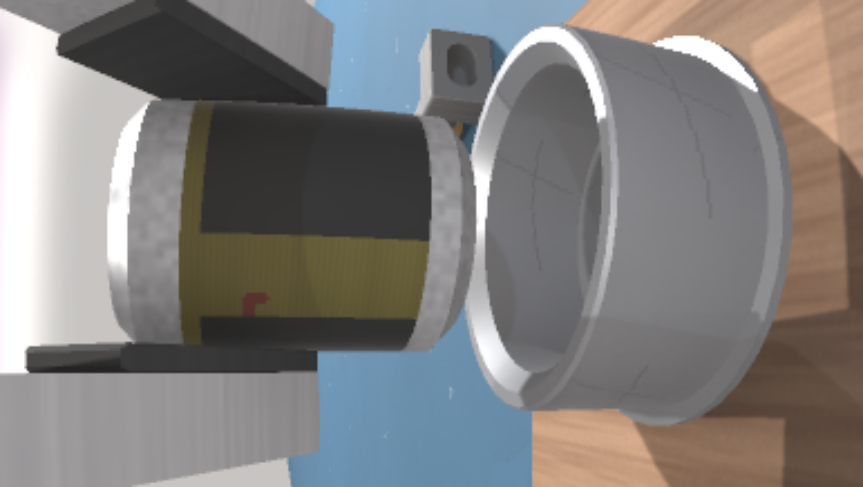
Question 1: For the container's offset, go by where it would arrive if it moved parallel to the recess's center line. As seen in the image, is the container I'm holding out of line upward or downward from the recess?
downward
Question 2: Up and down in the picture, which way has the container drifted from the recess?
Down
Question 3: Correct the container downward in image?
No
